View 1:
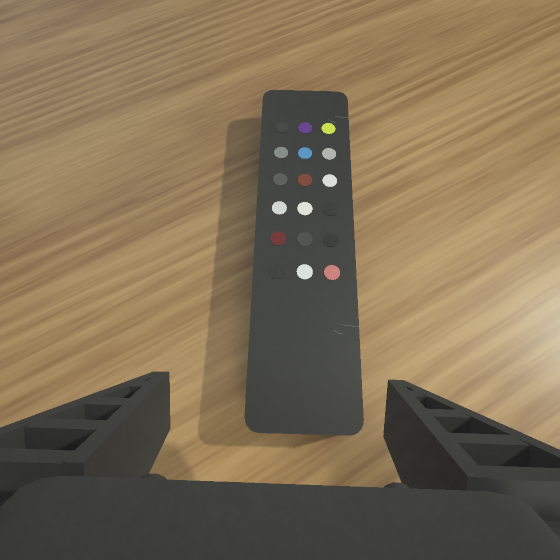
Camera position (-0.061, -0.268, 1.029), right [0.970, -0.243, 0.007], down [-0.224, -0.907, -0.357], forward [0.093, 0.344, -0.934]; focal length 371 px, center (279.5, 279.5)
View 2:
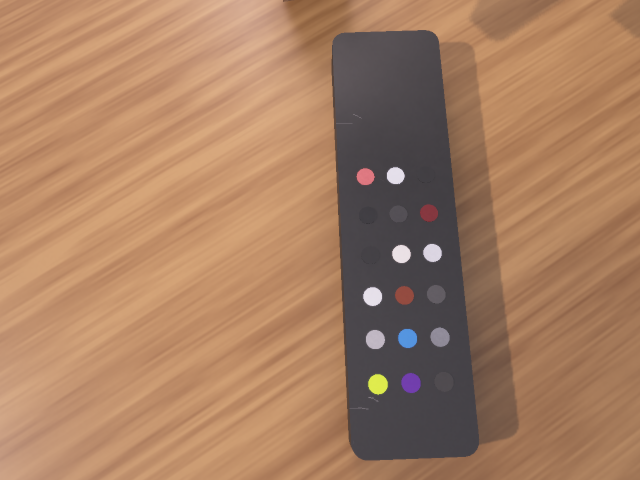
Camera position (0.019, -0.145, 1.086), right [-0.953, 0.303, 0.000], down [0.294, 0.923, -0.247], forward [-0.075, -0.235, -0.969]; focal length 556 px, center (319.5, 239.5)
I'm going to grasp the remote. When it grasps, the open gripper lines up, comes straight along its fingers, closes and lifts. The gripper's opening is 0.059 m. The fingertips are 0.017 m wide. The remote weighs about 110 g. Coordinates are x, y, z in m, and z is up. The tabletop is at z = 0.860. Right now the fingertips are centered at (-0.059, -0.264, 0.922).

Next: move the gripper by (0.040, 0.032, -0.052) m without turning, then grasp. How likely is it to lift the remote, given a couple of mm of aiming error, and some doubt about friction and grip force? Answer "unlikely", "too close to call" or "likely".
unlikely

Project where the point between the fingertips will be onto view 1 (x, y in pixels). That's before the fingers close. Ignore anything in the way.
(347, 313)

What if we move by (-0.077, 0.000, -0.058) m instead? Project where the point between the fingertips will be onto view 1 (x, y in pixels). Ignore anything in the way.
(89, 460)

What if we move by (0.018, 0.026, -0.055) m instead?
(301, 339)
